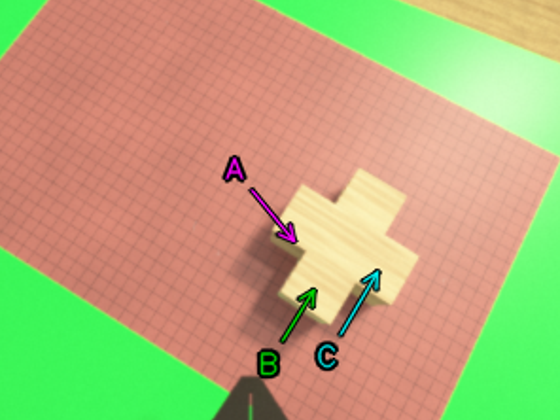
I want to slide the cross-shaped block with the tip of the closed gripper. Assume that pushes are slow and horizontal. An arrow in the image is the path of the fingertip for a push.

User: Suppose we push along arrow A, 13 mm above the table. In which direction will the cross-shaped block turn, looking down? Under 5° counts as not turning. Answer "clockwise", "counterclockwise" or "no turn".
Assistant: counterclockwise
